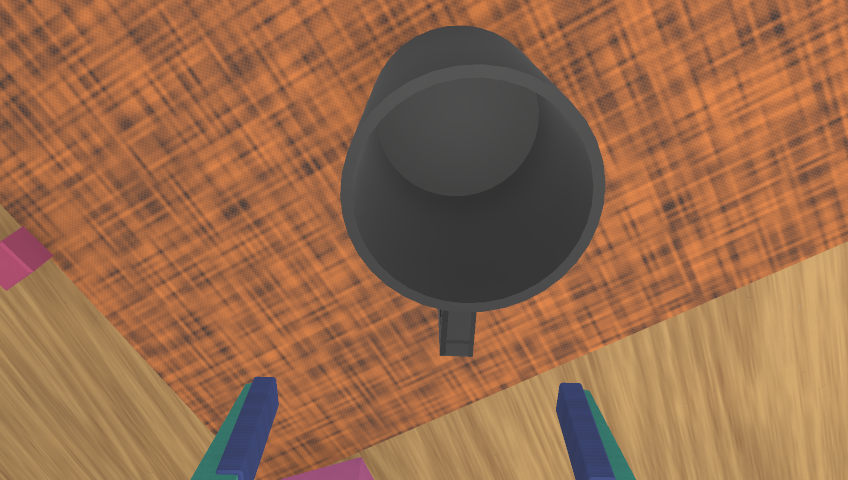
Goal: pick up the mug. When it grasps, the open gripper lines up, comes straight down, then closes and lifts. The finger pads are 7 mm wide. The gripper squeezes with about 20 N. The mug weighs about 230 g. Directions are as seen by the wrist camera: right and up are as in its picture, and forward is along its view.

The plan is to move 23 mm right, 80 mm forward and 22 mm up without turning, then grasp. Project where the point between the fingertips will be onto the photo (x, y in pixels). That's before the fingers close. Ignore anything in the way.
[477, 288]

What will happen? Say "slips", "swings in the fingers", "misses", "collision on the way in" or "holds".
holds

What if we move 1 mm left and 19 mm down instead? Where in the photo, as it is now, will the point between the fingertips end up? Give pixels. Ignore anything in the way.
[414, 463]

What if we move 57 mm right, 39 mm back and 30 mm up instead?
[692, 294]

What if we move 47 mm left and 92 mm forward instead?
[310, 338]
